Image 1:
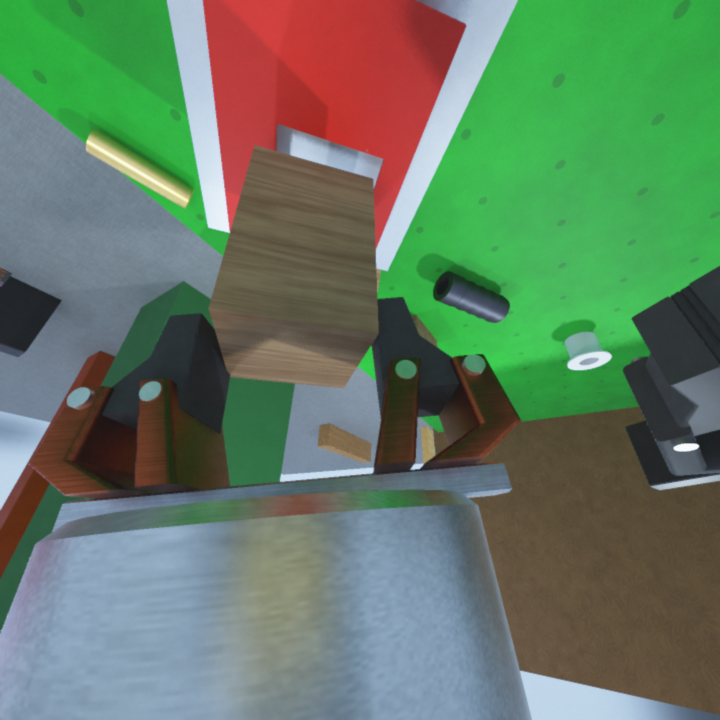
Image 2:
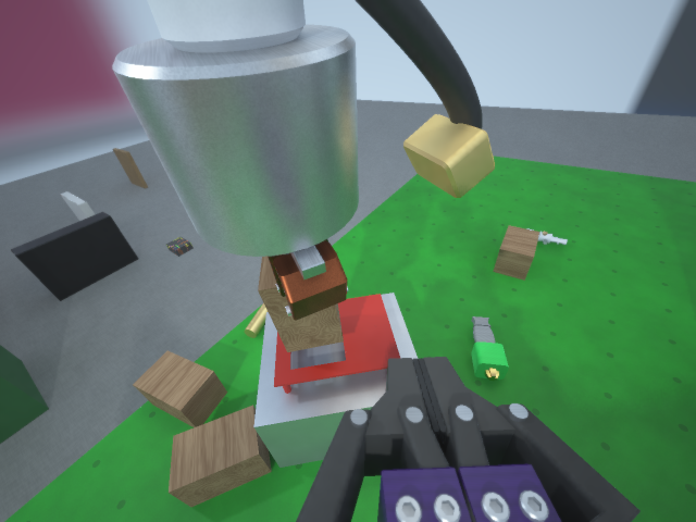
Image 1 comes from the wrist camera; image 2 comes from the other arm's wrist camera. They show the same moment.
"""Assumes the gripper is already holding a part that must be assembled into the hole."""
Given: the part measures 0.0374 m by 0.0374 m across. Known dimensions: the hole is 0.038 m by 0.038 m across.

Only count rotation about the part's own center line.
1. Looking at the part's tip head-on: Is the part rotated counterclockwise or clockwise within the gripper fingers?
Counterclockwise
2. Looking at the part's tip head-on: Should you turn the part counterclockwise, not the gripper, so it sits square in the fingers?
No
